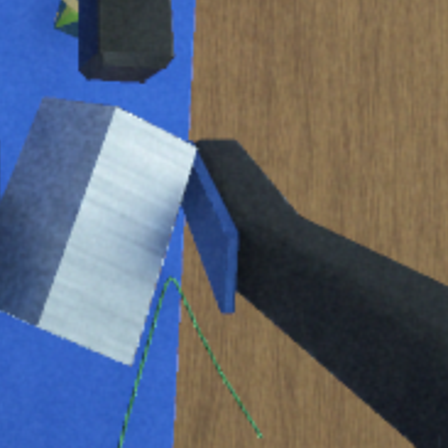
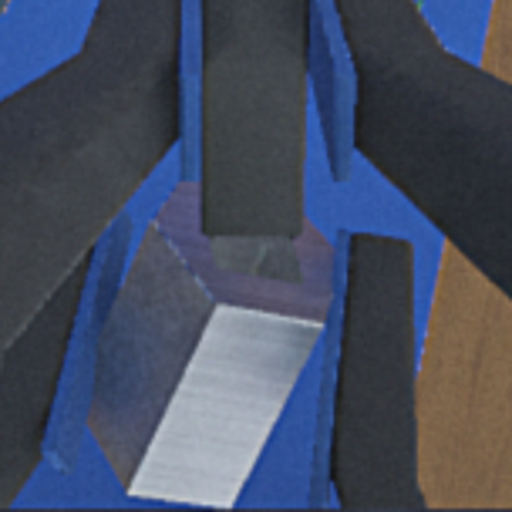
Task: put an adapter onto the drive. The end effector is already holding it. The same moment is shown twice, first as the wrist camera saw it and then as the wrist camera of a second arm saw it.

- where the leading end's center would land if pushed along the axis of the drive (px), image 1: (118, 83)
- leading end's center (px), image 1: (119, 134)
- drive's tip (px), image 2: (249, 213)
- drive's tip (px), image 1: (125, 74)
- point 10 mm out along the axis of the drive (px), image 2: (248, 278)
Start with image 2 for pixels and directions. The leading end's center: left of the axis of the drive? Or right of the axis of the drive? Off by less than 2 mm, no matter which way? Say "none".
none
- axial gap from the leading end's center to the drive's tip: 8.6 mm
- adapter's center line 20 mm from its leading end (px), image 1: (77, 253)
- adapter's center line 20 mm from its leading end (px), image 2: (198, 350)
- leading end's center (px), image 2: (251, 239)
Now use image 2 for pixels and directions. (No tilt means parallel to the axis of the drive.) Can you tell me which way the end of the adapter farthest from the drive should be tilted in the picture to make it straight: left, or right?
Right
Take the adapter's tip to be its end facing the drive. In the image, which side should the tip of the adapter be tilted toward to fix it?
Left
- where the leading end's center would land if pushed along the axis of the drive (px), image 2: (252, 184)
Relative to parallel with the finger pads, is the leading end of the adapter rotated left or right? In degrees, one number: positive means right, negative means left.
21
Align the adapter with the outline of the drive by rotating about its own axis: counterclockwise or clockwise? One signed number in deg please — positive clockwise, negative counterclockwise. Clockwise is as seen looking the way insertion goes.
-9
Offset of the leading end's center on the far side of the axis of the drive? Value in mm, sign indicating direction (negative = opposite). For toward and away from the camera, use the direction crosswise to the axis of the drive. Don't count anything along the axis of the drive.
5.7
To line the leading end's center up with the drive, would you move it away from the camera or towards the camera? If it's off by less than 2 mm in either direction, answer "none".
towards
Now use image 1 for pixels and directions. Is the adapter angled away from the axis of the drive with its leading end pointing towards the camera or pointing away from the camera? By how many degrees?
6 degrees away
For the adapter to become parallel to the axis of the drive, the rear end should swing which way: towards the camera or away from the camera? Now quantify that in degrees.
6 degrees away
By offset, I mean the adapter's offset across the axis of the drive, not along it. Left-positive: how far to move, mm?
-1.2 mm
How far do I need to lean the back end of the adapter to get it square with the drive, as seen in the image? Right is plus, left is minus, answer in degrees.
20°
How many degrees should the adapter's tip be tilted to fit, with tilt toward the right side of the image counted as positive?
-20°
